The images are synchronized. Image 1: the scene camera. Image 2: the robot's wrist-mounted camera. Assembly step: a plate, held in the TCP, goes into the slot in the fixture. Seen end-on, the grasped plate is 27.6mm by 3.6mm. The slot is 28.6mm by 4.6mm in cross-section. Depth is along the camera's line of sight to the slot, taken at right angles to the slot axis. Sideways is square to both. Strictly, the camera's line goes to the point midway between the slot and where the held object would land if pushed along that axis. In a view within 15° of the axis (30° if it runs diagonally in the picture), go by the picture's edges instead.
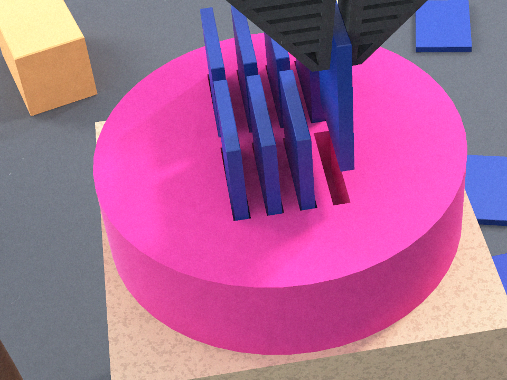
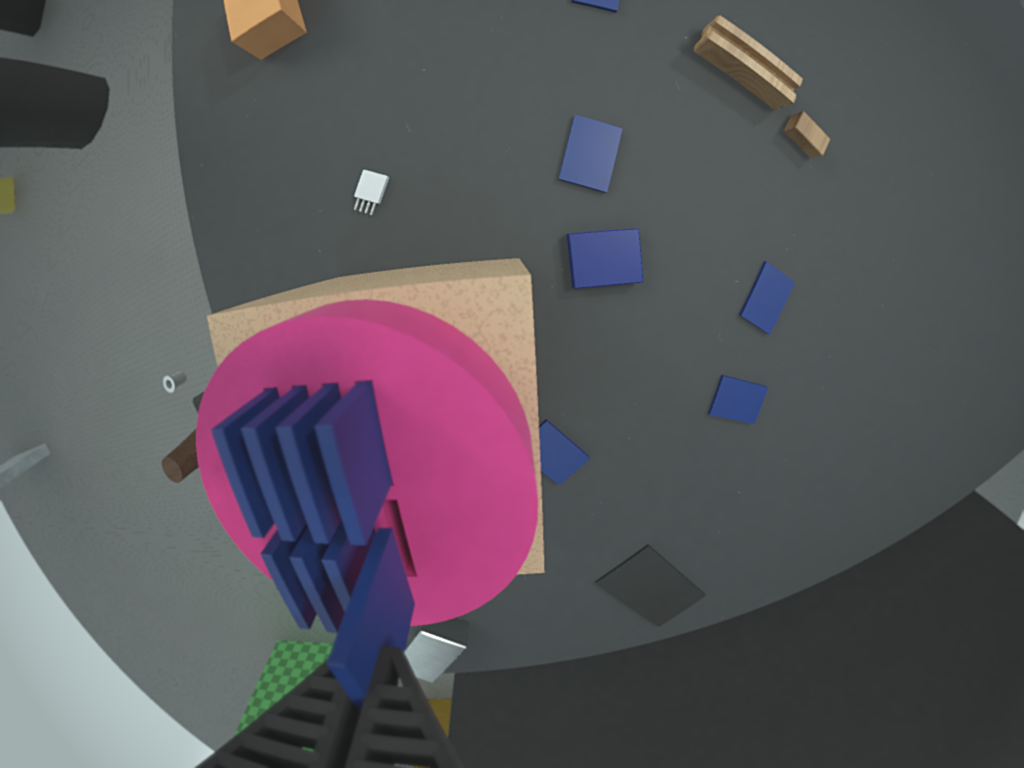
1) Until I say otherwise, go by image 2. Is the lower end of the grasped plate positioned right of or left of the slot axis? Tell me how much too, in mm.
right, 1.6 mm

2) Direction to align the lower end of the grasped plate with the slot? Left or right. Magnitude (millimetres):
left, 1.6 mm

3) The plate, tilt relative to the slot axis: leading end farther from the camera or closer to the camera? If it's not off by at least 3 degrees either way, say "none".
none

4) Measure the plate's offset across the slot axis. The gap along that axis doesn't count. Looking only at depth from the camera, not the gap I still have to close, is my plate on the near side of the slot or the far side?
It's on the near side.

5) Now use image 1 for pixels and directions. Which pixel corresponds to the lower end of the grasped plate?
[337, 135]

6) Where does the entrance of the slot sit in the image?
[331, 166]

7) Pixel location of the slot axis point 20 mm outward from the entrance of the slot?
[329, 110]

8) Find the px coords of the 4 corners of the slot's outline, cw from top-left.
[313, 133], [329, 130], [350, 202], [333, 205]

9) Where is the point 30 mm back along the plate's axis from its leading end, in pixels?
[333, 43]

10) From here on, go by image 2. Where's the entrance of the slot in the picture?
[399, 541]

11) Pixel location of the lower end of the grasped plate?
[397, 568]

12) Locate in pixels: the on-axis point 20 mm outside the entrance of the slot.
[383, 592]

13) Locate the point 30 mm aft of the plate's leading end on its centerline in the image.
[370, 663]

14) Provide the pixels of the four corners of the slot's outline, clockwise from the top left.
[380, 499], [397, 499], [417, 577], [402, 576]

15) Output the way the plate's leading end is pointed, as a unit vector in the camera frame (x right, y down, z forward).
[-0.01, -0.33, 0.94]

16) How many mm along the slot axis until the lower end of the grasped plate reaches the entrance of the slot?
11.0 mm

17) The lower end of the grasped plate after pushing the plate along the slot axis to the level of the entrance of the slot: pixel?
[406, 541]

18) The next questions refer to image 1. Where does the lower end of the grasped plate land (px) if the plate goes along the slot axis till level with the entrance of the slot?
[338, 165]

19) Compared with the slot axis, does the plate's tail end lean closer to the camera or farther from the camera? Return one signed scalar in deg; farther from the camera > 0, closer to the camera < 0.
0

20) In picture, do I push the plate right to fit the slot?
No

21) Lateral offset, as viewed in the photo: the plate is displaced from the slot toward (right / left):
Right
